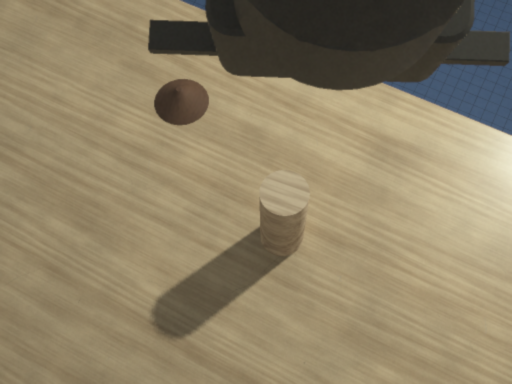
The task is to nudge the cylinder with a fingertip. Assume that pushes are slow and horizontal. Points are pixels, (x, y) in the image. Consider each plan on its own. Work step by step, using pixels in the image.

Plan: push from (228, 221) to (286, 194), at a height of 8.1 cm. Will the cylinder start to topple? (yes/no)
Center of mass: (283, 215)
The push is 8.1 cm up, and the edge of the base is 1.8 cm past the center of mass.
Tipping takes table friction over about 0.2, and most tables have more.
Answer: yes

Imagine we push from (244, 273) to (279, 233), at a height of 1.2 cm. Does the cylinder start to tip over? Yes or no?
Center of mass: (283, 215)
The push is 1.2 cm up, and the edge of the base is 1.8 cm past the center of mass.
Tipping takes table friction over about 1.5, and most tables have less.
Answer: No
